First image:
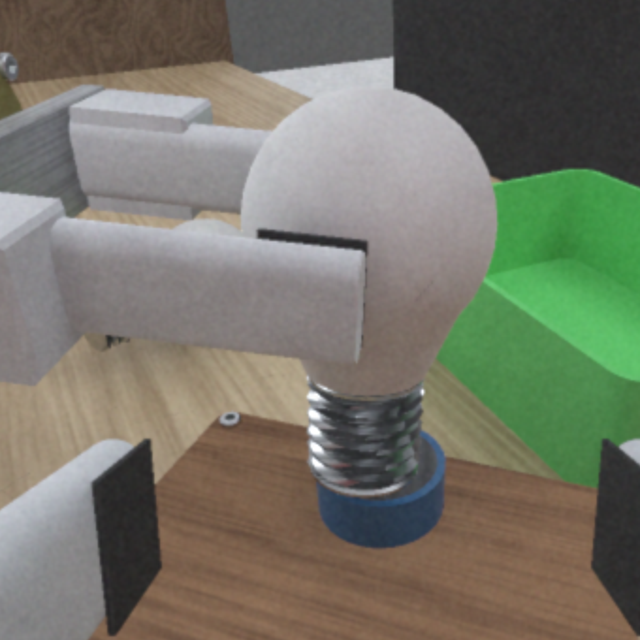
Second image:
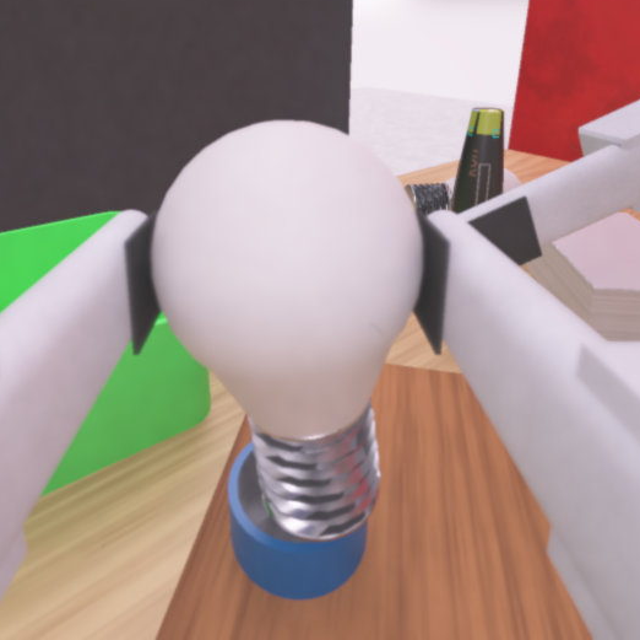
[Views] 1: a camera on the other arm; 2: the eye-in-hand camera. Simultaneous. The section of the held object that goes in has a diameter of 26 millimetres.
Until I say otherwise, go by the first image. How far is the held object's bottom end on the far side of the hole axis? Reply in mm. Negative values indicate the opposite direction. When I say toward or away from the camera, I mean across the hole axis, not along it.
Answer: -4.3
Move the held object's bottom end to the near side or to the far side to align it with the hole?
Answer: Far side
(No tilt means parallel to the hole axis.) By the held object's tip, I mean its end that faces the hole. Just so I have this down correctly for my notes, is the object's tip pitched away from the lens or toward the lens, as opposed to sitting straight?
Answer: Toward
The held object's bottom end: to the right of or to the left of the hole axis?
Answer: Left
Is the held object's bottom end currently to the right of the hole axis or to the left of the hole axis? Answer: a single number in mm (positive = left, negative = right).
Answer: 3.9
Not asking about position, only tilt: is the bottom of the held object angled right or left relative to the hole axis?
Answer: Left
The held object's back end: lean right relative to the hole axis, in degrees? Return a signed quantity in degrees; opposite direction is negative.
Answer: 3
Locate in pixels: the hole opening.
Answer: [379, 460]
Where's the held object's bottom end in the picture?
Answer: [363, 467]
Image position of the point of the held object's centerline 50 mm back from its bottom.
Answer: [368, 256]
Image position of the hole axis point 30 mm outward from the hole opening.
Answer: [376, 353]
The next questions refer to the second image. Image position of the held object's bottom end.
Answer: [321, 487]
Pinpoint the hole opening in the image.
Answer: [298, 480]
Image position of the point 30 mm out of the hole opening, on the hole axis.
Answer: [298, 370]
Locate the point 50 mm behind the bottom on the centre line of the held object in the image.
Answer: [291, 281]
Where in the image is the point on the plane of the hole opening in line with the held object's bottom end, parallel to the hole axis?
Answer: [321, 493]
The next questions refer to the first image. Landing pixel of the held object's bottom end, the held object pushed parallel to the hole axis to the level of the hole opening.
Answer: [364, 473]
